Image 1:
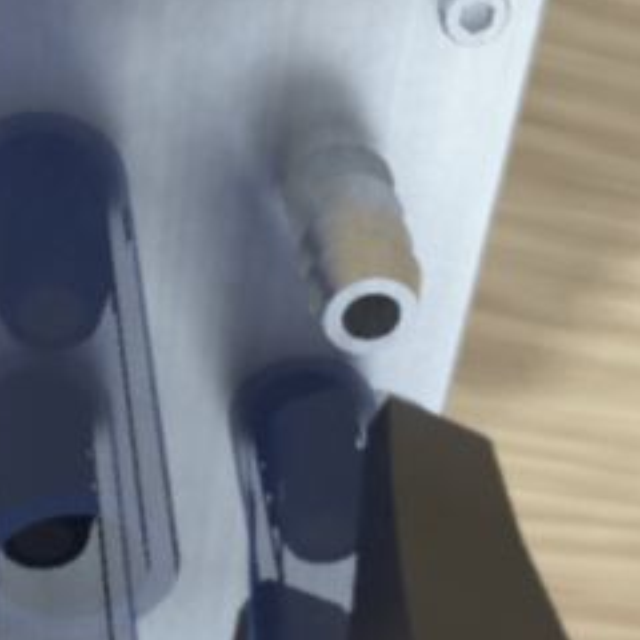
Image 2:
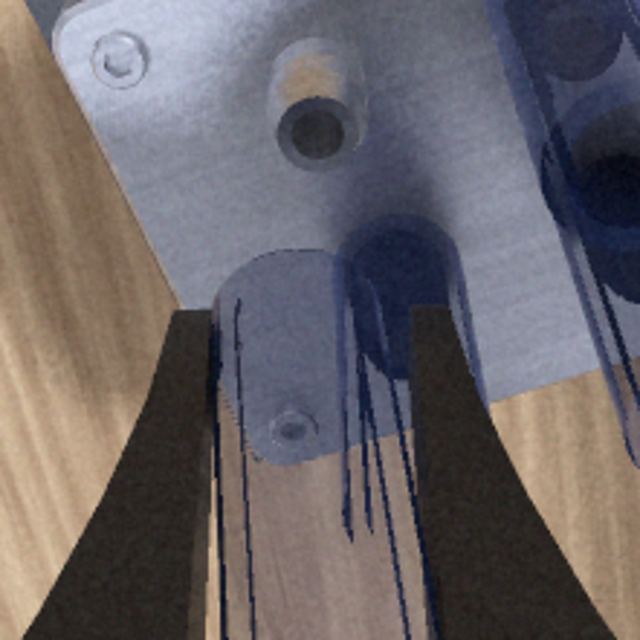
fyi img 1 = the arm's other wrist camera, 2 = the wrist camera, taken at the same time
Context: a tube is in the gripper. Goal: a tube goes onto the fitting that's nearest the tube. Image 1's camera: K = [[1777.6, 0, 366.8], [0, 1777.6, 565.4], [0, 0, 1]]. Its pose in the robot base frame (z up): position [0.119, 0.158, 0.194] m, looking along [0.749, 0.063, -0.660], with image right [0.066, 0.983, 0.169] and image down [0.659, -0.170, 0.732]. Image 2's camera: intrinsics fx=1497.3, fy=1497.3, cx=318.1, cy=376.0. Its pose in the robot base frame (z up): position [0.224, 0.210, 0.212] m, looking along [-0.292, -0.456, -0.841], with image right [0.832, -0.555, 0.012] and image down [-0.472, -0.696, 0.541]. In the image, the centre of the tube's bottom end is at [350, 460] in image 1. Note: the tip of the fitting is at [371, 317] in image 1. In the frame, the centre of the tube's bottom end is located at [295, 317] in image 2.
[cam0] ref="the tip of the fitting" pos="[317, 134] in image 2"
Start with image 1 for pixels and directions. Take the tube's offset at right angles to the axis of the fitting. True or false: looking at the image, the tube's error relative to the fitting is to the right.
False
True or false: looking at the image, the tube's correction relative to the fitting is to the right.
True
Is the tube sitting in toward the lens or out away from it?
in
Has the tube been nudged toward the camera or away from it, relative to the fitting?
Toward it
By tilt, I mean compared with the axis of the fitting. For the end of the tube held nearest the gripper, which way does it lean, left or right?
left
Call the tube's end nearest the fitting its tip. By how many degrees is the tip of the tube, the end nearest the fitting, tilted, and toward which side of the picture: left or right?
6.5° to the right
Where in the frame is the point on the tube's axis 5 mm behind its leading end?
[354, 522]
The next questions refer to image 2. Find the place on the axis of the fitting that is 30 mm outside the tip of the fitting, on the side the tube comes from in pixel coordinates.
[323, 329]
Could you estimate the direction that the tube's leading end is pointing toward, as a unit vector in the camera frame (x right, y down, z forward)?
[-0.08, -0.62, 0.78]
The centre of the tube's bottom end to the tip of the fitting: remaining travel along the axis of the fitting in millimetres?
18.1 mm
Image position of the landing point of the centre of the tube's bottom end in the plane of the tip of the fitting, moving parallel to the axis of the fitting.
[295, 205]
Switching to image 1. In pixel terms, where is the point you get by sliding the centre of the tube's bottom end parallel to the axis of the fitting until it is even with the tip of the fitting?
[305, 269]
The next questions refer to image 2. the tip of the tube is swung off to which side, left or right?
left
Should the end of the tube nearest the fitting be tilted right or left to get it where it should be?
right
